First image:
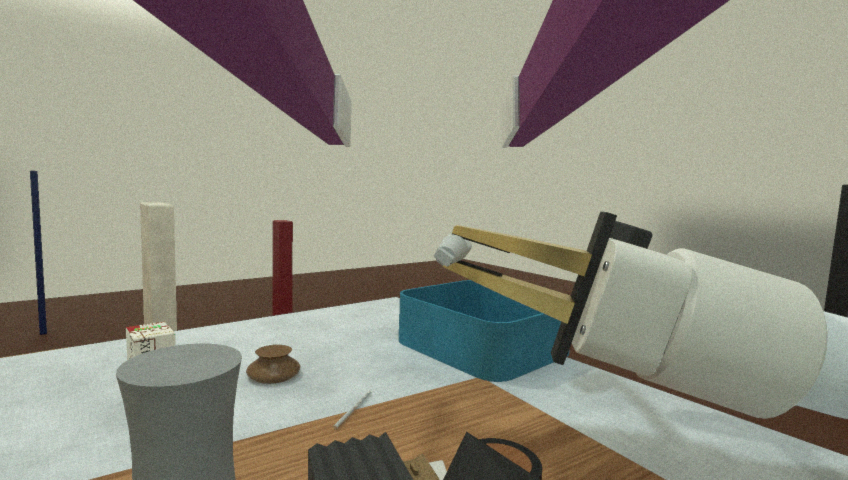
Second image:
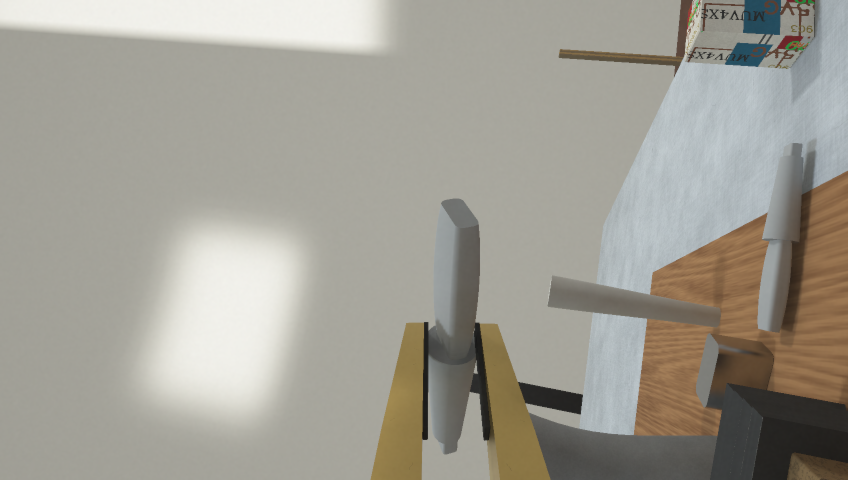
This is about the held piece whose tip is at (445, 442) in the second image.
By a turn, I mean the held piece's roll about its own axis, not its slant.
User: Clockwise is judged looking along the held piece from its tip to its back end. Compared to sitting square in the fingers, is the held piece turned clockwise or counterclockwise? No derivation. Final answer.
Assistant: clockwise
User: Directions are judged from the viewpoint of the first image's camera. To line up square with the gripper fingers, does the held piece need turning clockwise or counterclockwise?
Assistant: counterclockwise
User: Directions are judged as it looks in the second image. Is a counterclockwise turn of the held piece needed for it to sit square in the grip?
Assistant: no
